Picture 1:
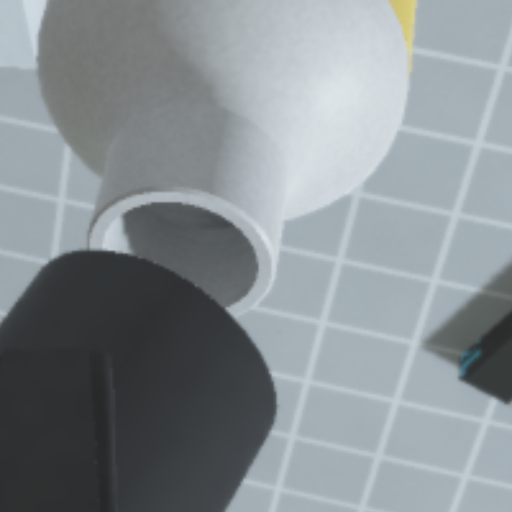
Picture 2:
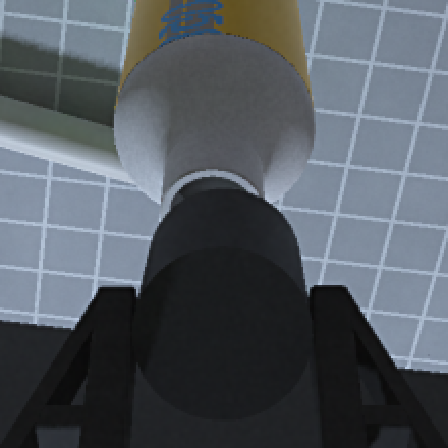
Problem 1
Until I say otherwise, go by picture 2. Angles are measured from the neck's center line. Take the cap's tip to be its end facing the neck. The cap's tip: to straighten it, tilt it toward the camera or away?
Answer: Toward, by 18°.
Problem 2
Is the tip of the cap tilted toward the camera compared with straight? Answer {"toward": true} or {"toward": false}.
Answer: {"toward": false}
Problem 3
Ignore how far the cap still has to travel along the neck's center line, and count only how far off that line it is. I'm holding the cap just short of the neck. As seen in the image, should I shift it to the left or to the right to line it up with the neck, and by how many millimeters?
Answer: To the left, 2.0 mm
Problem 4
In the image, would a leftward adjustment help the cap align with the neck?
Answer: Yes
